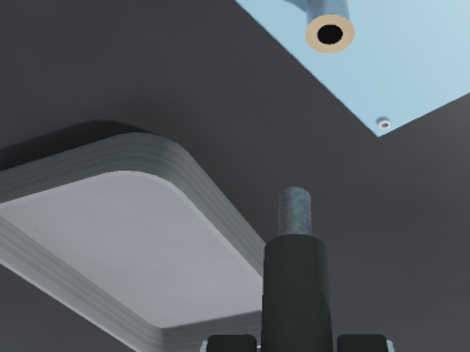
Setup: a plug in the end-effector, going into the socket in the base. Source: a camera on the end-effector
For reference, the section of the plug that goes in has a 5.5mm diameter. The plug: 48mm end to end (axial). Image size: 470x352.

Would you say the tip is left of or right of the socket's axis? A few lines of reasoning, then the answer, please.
Tip at (294, 192), socket at (329, 34)
Gap along the axis ≈ 37.2 mm
Pushed straight in, it lands at (292, 58)
Its miss has a component of 38.4 px left
Scale that way ≈ 4.34 px/mm
Offset = 38.4 / 4.34 = 8.8 mm
=> Left
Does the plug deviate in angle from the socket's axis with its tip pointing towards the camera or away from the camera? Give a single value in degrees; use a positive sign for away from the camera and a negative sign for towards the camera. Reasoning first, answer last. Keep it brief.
Tip at (294, 192)
20 mm back along its center line: (296, 307)
If it were straight, that would be at (296, 307)
The difference has a component of 0.0 px towards the camera
At about 3.07 px/mm, that's 0.0 / 3.07 = 0.0 mm
Its tail end leans asin(0.0 / 20) = 0° that way
=> 0
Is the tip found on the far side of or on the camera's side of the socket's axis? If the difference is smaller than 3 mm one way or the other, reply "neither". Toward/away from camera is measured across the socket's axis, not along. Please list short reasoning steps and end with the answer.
Tip at (294, 192), socket at (329, 34)
Gap along the axis ≈ 37.2 mm
Pushed straight in, it lands at (292, 58)
Its miss has a component of 21.6 px away from the camera
Scale that way ≈ 3.37 px/mm
Offset = 21.6 / 3.37 = 6.4 mm
=> Far side
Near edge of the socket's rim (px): (329, 24)
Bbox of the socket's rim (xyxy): [316, 24, 342, 44]
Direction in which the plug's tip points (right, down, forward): [0.01, -0.64, 0.77]
